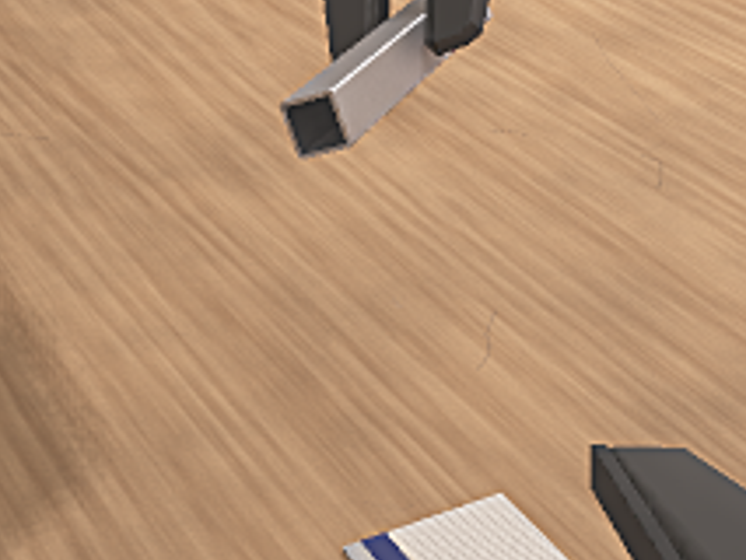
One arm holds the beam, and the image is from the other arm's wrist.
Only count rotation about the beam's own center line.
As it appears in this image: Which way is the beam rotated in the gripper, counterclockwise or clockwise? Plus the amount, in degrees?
clockwise, 4 degrees
